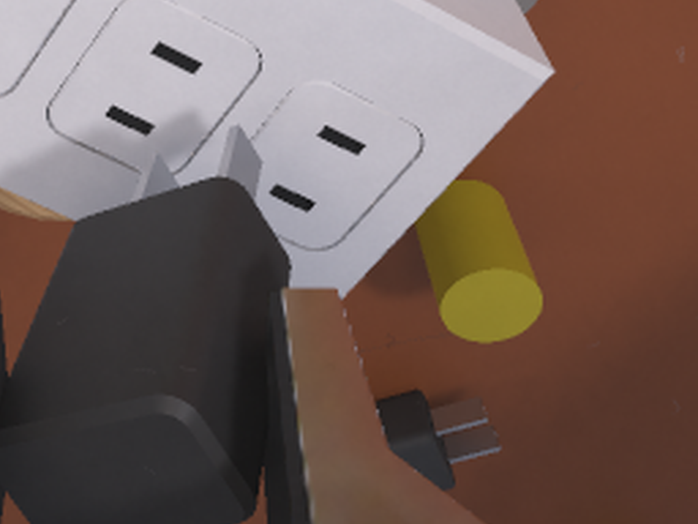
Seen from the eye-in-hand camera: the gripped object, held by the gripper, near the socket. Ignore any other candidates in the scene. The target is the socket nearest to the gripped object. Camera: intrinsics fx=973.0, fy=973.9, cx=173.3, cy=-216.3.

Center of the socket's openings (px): (152, 89)
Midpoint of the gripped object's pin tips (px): (205, 156)
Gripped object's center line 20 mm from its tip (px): (171, 276)
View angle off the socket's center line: 39.9 degrees
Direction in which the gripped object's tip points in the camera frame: [0.23, -0.33, 0.92]
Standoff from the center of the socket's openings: 0.86 cm
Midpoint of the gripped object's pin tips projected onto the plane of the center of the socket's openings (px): (203, 111)
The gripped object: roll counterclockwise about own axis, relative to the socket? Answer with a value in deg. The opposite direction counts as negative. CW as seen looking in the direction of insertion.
-27.7
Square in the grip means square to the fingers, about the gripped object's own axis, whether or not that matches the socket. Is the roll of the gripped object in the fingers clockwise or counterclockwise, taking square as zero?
Counterclockwise
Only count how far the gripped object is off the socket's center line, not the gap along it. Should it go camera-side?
Yes.
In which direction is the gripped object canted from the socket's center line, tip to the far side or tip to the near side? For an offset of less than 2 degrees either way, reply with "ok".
Far side
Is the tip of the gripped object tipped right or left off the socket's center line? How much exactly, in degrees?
13.0 degrees right
